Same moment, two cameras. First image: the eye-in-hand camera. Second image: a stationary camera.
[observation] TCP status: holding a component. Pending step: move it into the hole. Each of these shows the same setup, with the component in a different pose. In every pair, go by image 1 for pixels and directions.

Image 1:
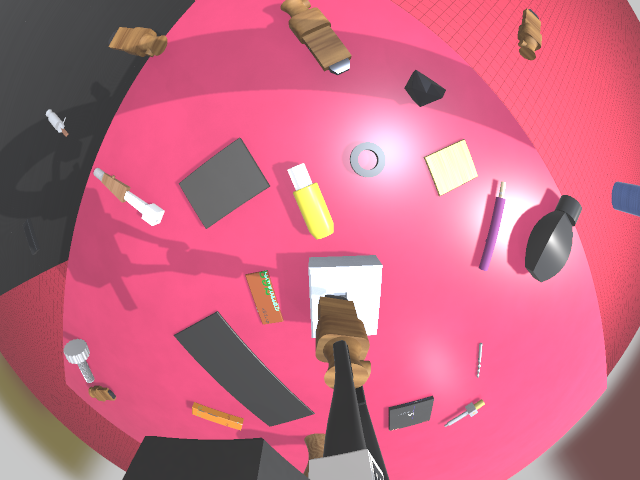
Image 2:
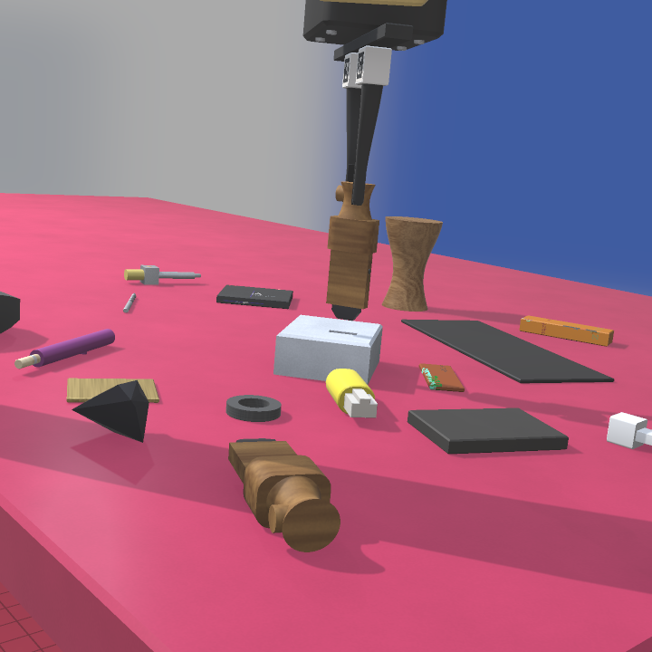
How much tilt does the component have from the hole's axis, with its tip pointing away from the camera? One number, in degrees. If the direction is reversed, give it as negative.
0
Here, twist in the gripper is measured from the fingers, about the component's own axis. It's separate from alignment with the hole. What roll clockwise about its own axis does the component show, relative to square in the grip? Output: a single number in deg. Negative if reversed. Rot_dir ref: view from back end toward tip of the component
32
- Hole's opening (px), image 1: (335, 296)
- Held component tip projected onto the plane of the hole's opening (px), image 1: (334, 292)
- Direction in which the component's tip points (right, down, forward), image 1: [0.00, -0.26, 0.97]
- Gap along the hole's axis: 8 mm

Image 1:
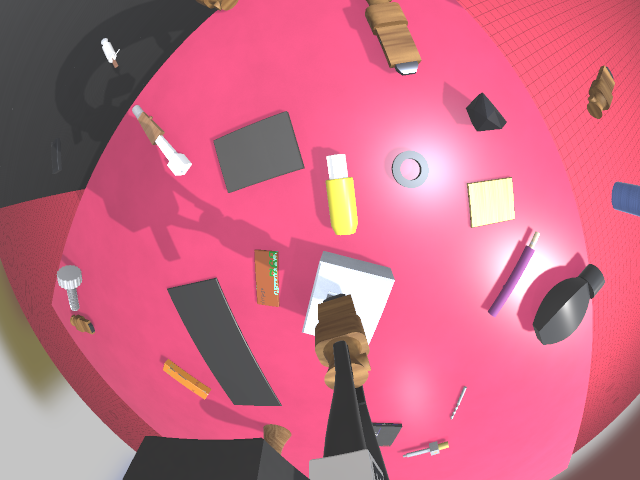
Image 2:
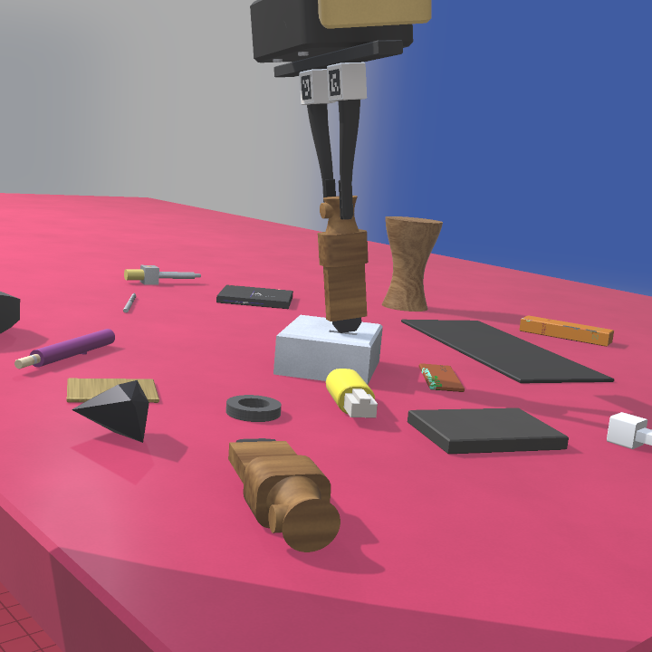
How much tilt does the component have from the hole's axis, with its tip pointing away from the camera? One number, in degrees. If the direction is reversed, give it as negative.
1
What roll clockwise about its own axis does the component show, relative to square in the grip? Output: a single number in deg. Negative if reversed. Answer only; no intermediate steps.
2
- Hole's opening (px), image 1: (338, 298)
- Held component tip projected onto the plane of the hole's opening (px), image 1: (335, 297)
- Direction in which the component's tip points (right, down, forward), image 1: [0.00, -0.26, 0.97]
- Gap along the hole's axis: 1 mm

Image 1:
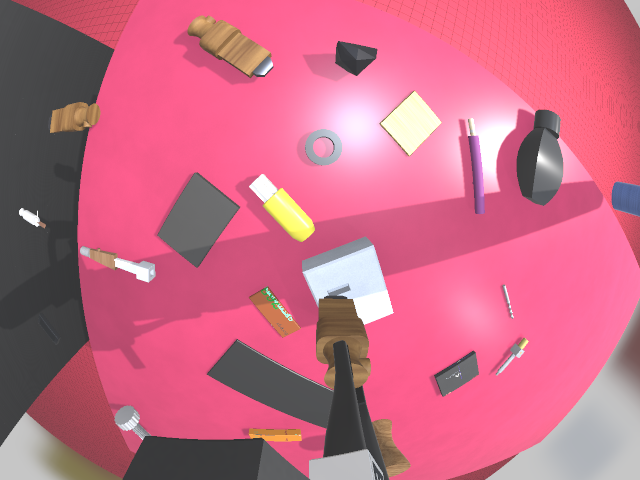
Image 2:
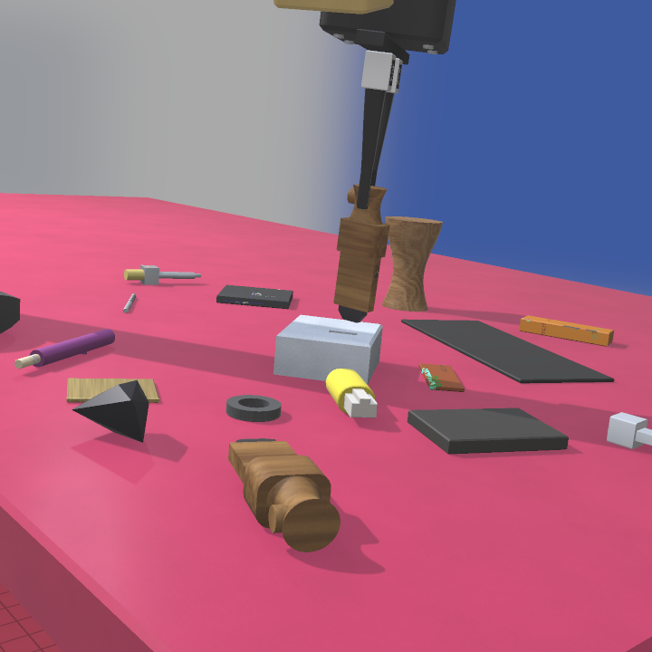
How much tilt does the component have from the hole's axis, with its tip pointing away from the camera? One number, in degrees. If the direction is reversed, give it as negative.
2
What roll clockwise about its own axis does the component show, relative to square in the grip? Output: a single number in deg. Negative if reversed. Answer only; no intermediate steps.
22
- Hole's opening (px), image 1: (338, 290)
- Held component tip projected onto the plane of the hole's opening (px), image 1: (333, 292)
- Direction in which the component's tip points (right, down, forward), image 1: [0.00, -0.26, 0.97]
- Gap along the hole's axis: 7 mm
